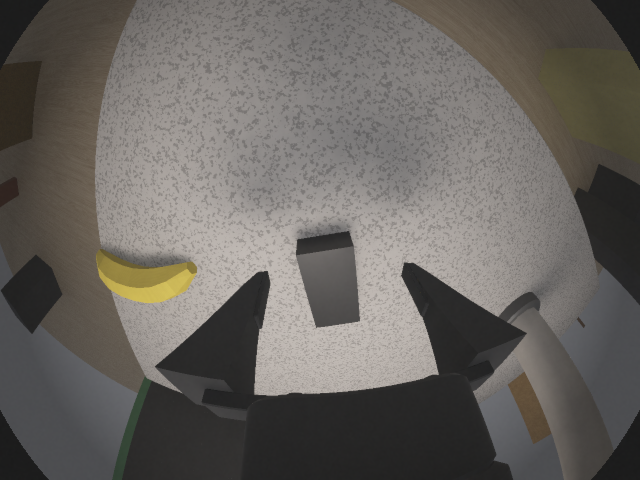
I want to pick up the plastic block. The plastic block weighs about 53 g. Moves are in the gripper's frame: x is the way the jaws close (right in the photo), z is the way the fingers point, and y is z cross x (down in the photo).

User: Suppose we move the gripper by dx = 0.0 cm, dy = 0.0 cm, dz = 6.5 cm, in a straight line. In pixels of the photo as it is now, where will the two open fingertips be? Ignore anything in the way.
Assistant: (282, 223) and (374, 218)

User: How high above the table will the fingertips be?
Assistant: -1.7 cm

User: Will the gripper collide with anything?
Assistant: Yes

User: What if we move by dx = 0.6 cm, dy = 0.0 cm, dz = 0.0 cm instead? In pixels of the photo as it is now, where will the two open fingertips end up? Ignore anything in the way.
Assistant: (280, 276) and (411, 268)

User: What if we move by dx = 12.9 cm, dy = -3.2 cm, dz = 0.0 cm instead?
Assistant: (494, 214) and (551, 215)

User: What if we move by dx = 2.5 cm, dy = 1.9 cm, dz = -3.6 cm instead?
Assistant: (321, 353) and (458, 332)

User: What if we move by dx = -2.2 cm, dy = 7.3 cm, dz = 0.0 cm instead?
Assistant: (259, 350) and (354, 347)
